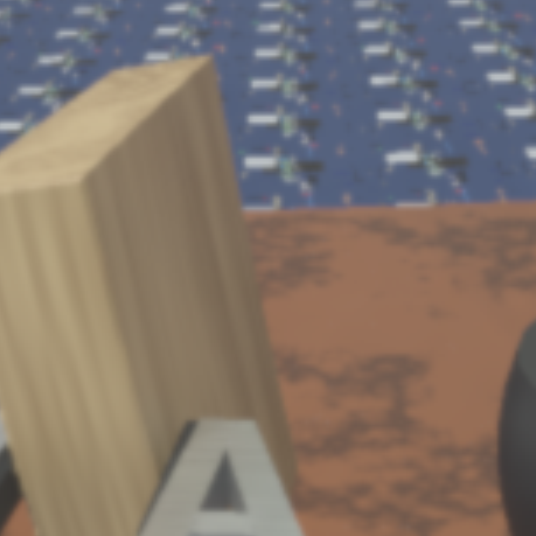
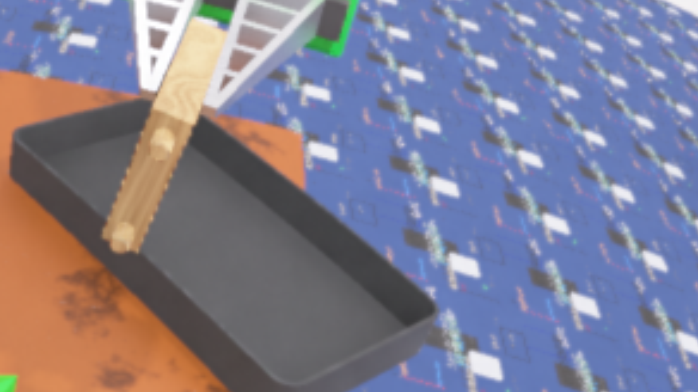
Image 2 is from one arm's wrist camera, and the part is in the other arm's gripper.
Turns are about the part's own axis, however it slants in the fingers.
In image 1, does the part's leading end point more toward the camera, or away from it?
Away
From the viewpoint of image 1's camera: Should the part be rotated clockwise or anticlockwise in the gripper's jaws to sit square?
Clockwise
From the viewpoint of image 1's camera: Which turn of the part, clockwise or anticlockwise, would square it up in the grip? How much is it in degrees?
Clockwise, 9°
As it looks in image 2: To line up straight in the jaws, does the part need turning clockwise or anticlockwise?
Anticlockwise
